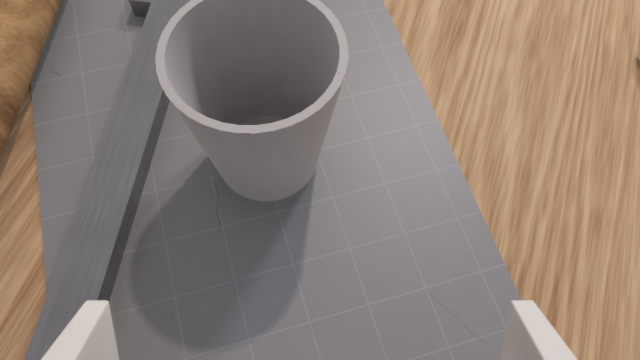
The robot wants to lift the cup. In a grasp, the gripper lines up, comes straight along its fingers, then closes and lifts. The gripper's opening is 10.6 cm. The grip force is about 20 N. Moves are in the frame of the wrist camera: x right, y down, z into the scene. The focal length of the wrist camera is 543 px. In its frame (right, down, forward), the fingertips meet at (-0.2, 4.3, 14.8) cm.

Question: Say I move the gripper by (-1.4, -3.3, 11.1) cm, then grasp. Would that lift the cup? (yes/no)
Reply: no

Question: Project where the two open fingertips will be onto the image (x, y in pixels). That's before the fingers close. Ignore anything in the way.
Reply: (173, 199) and (396, 200)

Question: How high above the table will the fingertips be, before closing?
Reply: 2.0 cm
